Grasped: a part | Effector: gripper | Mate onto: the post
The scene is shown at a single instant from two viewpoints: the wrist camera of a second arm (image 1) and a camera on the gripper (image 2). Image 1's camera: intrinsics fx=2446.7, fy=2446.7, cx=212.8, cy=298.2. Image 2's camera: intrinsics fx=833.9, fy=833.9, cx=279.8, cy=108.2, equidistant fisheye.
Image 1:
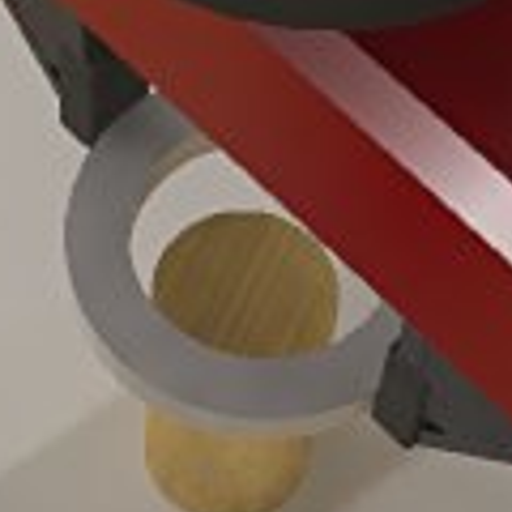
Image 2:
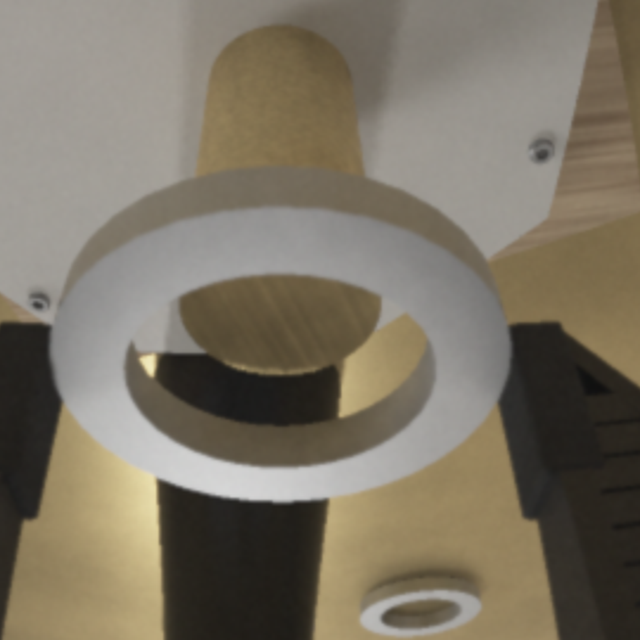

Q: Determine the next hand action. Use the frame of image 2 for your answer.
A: It's lined up and straight, so push it straight on.
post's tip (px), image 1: (245, 293)
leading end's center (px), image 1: (260, 259)
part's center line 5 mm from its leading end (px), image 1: (263, 237)
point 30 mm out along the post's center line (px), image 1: (262, 151)
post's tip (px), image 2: (280, 310)
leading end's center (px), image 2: (280, 340)
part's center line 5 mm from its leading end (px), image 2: (280, 382)
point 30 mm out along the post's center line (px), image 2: (280, 595)
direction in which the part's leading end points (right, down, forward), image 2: [0.00, -0.54, 0.84]
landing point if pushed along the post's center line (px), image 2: (280, 298)
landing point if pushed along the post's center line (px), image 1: (257, 283)
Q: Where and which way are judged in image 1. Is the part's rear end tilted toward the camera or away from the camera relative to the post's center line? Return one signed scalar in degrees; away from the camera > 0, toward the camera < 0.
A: 0
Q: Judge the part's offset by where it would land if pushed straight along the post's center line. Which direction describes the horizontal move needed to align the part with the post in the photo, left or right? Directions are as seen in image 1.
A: Left
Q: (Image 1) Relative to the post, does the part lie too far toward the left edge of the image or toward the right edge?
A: It lies too far toward the right edge.
